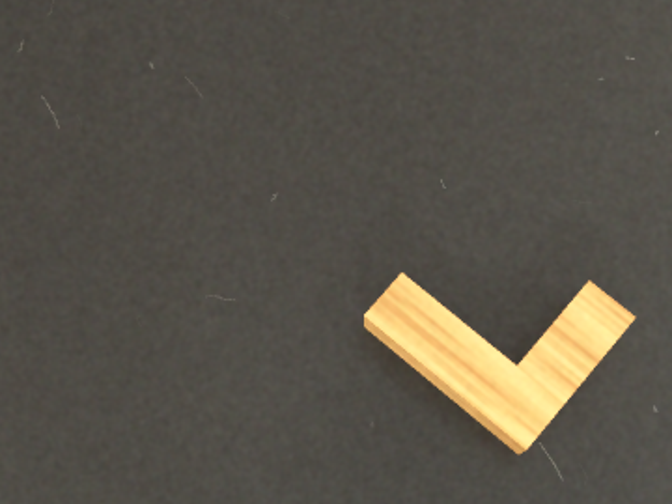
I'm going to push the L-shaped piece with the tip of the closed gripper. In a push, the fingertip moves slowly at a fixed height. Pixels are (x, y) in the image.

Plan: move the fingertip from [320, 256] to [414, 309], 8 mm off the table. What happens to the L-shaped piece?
It slides along with almost no turn.
